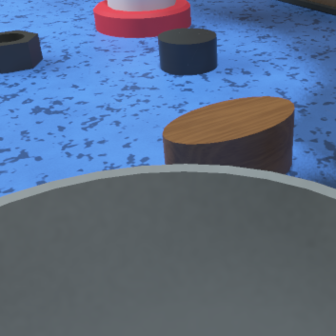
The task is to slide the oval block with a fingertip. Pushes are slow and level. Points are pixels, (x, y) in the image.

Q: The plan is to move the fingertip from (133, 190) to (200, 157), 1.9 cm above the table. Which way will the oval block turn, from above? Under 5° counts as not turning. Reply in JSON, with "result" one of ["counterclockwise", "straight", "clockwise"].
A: {"result": "straight"}

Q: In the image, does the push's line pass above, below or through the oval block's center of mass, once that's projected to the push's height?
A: Through it

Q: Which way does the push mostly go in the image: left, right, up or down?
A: right
